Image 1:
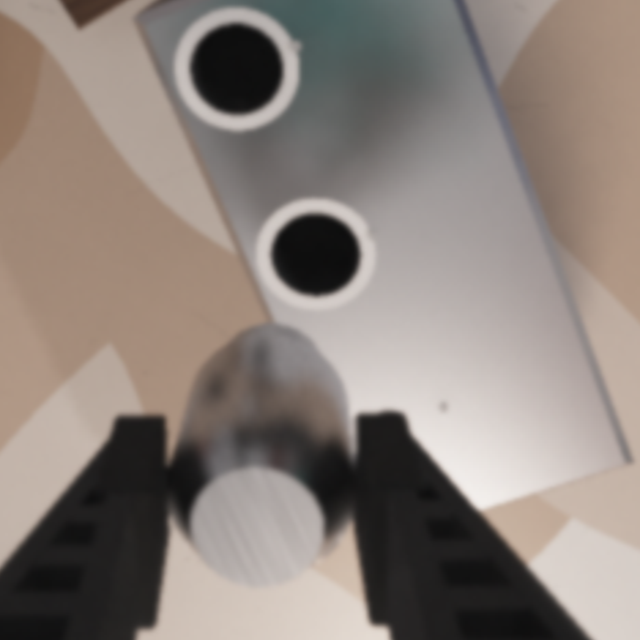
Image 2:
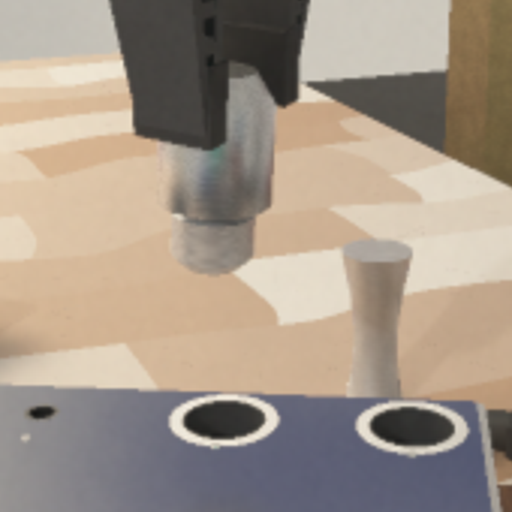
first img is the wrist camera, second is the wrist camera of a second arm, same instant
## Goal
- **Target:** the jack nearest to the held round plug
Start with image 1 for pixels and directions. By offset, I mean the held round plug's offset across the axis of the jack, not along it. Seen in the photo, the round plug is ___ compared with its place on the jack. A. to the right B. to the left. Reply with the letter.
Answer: B
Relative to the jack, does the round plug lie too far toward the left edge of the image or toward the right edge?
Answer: It lies too far toward the left edge.
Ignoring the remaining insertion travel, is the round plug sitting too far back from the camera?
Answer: Yes.
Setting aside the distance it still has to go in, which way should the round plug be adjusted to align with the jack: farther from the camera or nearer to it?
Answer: Nearer
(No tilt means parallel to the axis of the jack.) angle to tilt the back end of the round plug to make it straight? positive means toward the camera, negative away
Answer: -4°
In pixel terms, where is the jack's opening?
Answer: (315, 255)
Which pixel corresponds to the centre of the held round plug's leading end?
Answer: (272, 367)
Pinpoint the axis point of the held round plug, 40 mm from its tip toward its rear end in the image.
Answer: (257, 522)
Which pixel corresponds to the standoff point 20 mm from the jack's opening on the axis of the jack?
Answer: (315, 301)
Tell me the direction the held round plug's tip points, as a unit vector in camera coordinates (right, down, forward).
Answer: [0.05, -0.17, 0.98]
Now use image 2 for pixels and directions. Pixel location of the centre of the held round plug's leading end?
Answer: (212, 263)
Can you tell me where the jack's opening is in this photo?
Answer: (224, 419)
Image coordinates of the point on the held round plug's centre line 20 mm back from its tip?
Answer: (214, 172)
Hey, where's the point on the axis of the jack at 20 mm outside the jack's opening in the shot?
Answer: (221, 331)
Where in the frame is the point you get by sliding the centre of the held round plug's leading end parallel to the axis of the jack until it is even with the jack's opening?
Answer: (215, 400)
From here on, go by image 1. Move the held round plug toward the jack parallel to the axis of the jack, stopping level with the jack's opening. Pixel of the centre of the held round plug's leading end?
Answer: (280, 283)
